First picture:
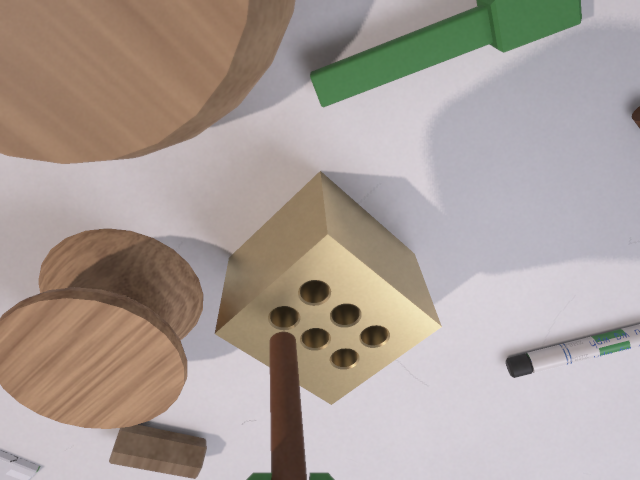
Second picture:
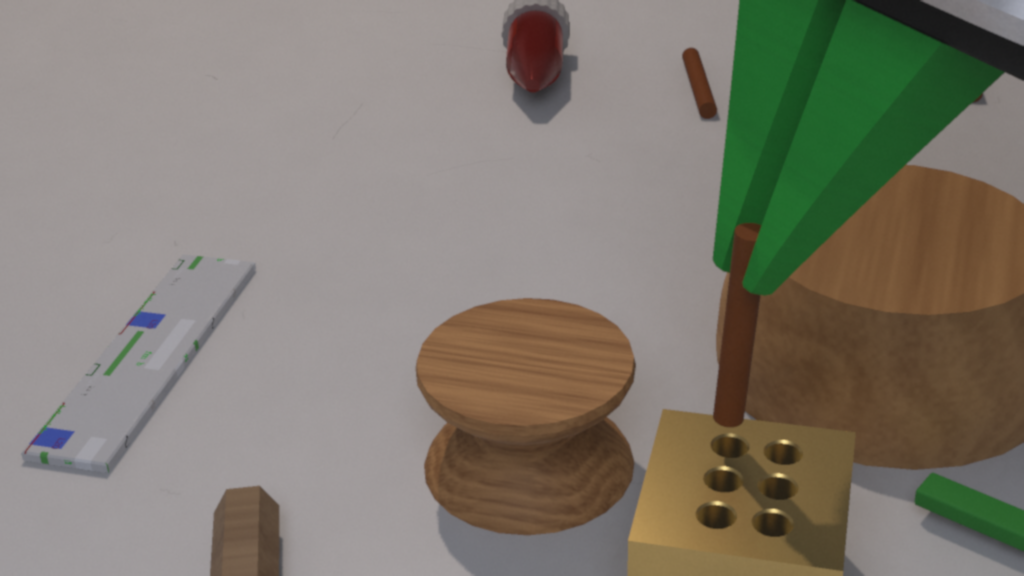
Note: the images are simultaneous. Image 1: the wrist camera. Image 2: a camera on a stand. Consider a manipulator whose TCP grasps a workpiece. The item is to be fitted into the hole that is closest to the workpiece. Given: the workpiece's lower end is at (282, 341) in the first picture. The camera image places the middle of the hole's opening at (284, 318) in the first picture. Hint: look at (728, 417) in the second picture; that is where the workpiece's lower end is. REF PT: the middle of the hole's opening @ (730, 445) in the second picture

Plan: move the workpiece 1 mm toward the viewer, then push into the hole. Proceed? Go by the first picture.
Not yet. Tilt the workpiece's tail end 3° to the left, pivoting on its leading end. Then make that move, and slide it straight in.
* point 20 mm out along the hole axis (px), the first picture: (283, 371)
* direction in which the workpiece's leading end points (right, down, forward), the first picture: [-0.11, -0.51, 0.85]
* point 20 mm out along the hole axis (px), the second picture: (733, 379)
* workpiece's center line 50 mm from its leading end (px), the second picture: (750, 242)
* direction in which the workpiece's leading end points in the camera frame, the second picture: [-0.01, 0.82, 0.57]
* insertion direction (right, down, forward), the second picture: [0.04, 0.84, 0.55]
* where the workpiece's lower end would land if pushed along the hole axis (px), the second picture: (726, 446)
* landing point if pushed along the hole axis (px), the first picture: (283, 320)
